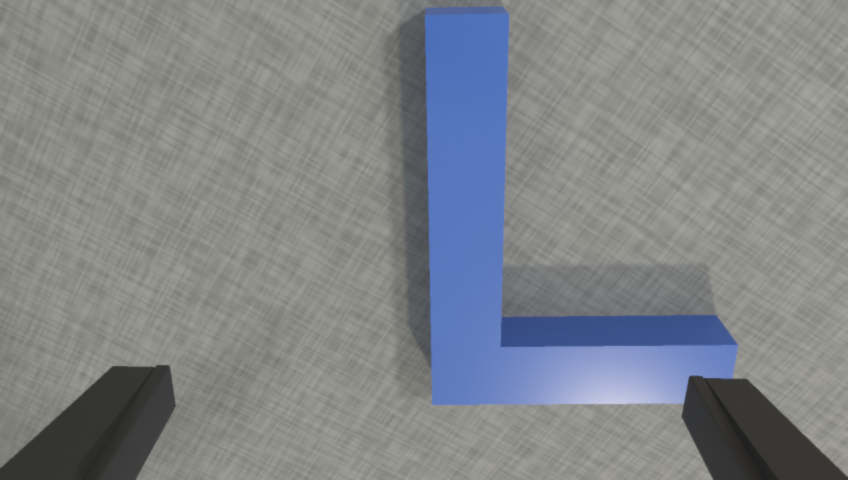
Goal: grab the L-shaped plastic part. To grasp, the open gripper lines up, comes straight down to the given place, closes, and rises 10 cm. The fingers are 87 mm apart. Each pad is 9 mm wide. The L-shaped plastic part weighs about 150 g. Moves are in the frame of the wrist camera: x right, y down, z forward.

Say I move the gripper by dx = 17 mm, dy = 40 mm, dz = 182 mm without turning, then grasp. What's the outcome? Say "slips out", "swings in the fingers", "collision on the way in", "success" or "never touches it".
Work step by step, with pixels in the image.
Open fingertips: [363, 392] and [568, 396]
Their height above the table: 15 mm
Way in: a finger hits the L-shaped plastic part at [574, 401].
Answer: collision on the way in

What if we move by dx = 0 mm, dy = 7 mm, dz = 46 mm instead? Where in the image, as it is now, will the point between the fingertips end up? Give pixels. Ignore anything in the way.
[427, 377]

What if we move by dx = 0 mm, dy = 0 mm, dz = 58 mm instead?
[426, 341]

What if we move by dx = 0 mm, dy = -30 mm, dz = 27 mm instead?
[427, 219]
